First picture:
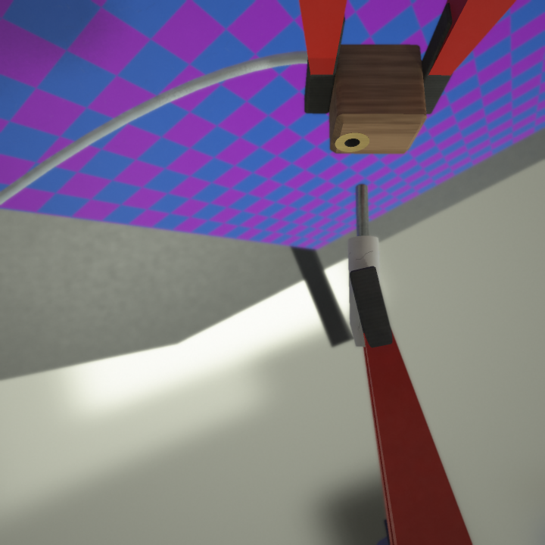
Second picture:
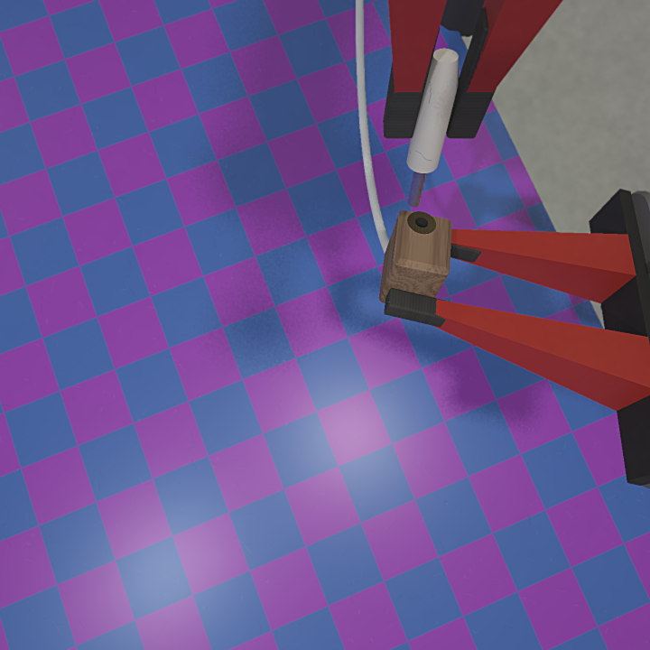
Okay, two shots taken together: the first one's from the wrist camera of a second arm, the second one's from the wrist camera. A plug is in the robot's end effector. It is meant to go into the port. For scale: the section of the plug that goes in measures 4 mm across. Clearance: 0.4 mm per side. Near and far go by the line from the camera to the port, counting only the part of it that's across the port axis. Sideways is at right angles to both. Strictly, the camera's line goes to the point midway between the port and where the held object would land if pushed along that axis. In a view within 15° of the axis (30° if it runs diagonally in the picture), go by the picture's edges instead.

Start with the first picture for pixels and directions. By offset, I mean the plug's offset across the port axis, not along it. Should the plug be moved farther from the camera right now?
No

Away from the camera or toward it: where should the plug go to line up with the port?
Toward it

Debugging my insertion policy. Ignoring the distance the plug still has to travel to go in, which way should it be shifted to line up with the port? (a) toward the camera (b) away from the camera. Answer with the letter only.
a

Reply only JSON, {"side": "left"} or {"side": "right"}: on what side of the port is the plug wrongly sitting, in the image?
{"side": "right"}

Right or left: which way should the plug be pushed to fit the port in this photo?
It should be pushed to the left.

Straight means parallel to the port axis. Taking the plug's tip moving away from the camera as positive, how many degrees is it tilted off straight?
-6°

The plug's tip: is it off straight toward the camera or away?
Toward, by 6°.
